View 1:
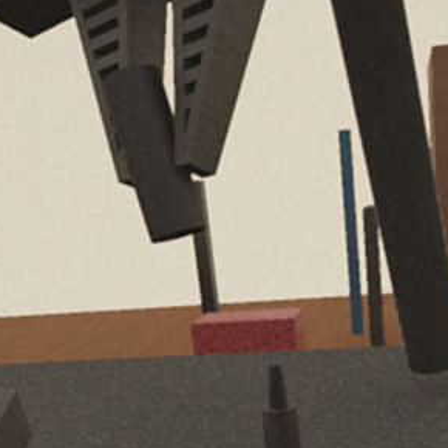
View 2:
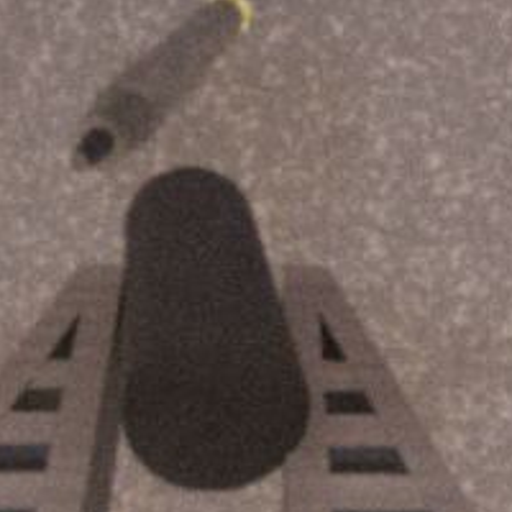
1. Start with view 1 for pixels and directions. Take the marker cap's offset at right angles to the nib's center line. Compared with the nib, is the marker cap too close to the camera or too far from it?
Too far
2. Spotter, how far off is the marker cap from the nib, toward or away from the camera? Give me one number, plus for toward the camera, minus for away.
-10.2 mm
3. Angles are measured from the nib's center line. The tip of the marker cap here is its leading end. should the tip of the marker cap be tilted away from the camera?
yes
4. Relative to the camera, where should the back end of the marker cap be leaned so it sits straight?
Toward the camera
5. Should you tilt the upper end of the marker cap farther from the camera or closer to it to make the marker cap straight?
closer
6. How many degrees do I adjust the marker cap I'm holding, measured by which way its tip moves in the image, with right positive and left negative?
-10.0°
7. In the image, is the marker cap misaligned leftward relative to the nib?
Yes
